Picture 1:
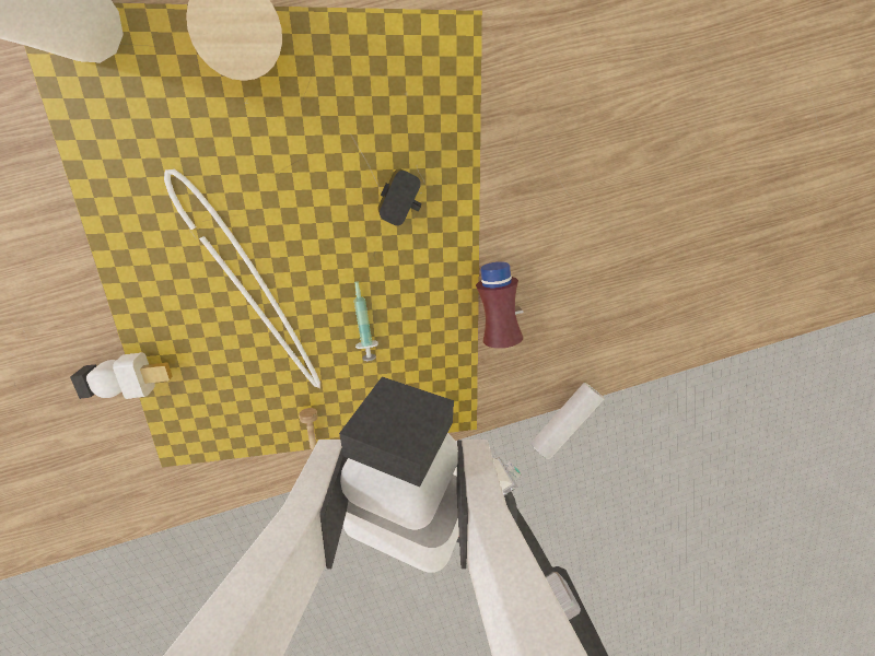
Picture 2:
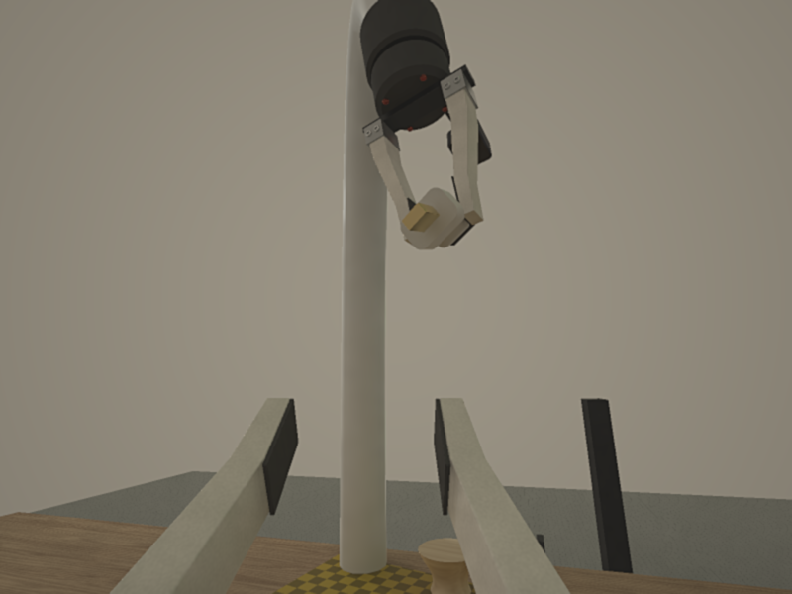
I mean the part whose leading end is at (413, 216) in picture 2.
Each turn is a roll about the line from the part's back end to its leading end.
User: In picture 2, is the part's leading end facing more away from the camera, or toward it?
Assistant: Toward
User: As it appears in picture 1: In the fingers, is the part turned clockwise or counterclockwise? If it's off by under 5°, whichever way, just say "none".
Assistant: Clockwise
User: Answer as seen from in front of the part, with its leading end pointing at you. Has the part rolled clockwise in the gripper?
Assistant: No
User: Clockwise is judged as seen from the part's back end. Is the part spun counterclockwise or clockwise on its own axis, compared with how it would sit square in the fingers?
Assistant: Clockwise
